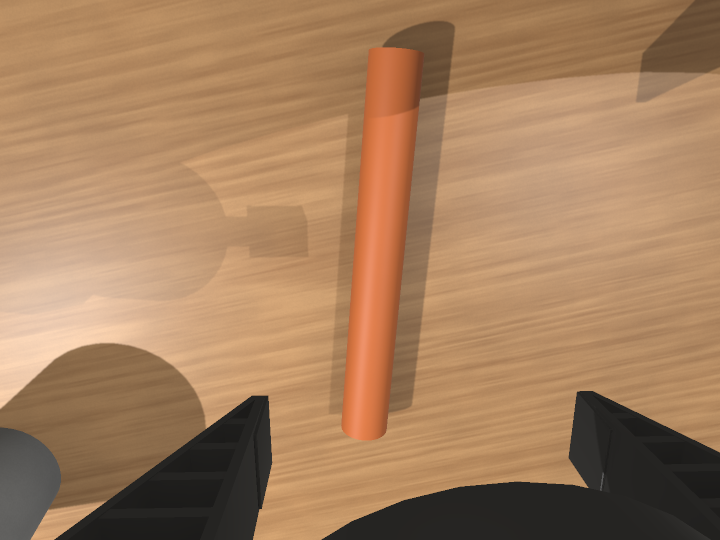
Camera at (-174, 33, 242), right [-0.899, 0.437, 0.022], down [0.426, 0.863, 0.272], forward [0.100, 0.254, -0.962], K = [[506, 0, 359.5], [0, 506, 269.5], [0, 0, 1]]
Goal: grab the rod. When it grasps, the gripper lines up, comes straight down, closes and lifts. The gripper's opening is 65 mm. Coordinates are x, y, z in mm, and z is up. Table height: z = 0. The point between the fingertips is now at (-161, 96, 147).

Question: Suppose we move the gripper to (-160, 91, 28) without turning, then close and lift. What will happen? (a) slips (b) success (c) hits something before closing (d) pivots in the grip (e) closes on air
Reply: e

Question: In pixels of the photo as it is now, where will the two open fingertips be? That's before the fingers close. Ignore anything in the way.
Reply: (303, 265) and (451, 264)

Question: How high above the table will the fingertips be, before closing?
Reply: 28 mm
